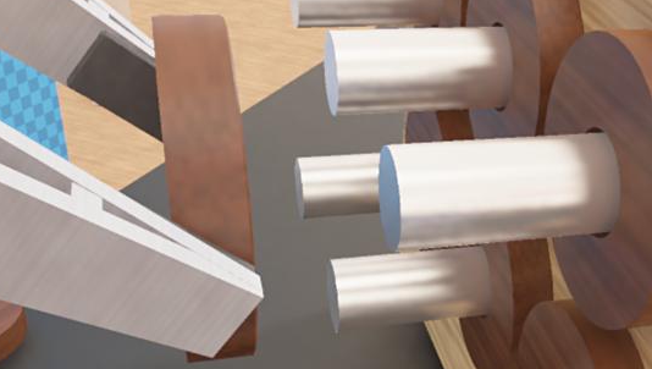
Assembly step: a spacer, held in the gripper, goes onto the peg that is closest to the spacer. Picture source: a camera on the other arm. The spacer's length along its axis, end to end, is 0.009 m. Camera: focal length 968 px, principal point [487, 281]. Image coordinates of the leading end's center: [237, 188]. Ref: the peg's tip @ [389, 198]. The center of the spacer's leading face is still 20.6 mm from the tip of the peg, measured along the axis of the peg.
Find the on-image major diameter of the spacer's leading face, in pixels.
341
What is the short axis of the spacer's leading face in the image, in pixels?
19
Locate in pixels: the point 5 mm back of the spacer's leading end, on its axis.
[198, 190]
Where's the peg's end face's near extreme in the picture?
[400, 198]
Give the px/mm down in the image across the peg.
7.1
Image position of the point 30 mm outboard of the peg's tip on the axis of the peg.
[166, 215]
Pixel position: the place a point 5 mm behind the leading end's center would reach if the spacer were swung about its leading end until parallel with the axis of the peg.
[198, 190]
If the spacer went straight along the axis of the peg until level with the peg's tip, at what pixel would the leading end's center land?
[389, 177]
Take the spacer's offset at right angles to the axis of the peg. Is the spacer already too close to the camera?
Yes
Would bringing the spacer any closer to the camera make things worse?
Yes
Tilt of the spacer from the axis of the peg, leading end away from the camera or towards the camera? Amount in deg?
0.0°
